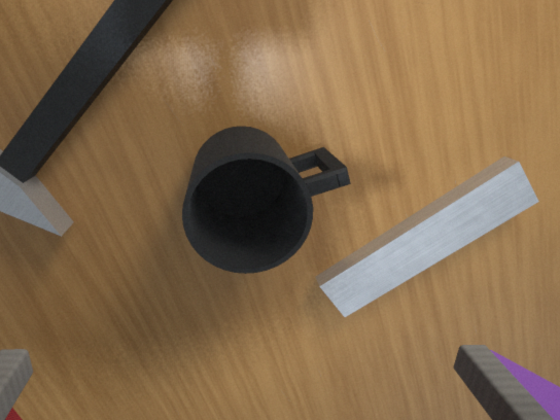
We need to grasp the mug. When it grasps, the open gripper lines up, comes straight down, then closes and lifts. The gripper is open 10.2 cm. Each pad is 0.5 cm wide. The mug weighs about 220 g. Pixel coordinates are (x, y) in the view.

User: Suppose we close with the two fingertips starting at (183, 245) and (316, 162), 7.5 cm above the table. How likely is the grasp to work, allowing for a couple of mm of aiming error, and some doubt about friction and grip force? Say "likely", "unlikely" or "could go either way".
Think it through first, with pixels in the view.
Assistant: Way in: clear.
The fingers overlap it by 1.5 cm from their tips.
Width at the pads: 7.9 cm
Once gripped, the pads press on it head-on.
Weight: about 220 g
Center of mass: (250, 186), 0.5 cm horizontally from the middle of where it's gripped
The pads can hold that.
Answer: likely
